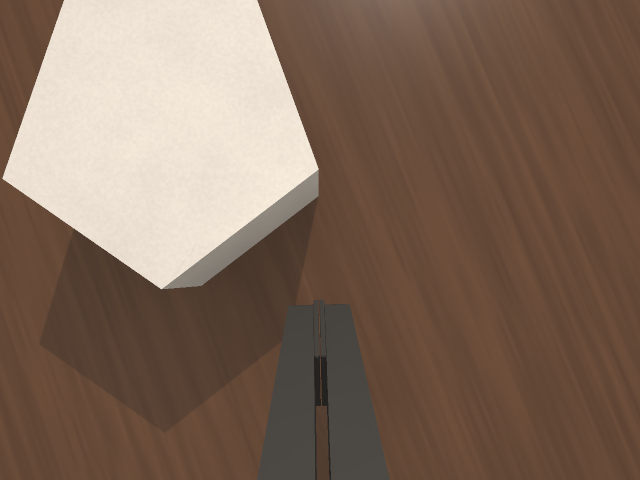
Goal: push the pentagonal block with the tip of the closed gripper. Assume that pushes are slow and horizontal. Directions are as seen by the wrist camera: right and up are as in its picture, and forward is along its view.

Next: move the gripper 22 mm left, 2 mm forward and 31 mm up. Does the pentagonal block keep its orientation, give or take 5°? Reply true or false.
true

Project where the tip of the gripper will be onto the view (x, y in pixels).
[217, 182]
